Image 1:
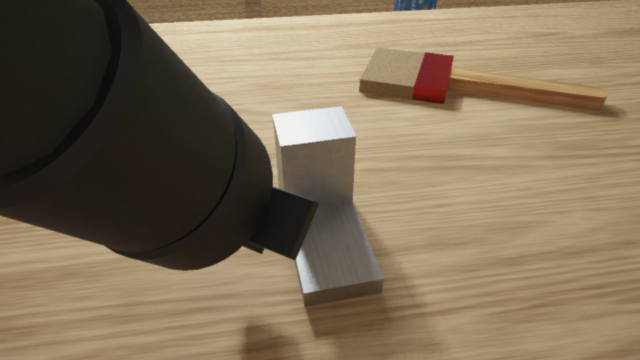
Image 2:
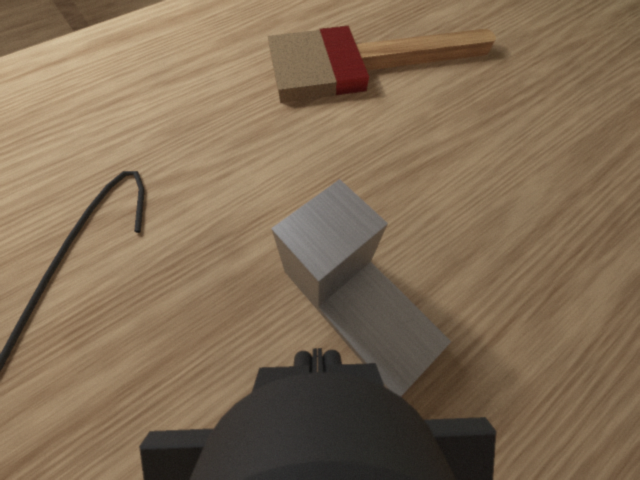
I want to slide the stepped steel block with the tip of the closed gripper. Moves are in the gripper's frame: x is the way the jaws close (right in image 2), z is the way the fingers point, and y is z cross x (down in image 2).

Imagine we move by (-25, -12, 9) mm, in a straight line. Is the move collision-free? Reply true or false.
true

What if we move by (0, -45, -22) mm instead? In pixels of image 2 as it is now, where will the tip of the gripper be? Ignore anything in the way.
(315, 279)

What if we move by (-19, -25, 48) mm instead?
(282, 280)
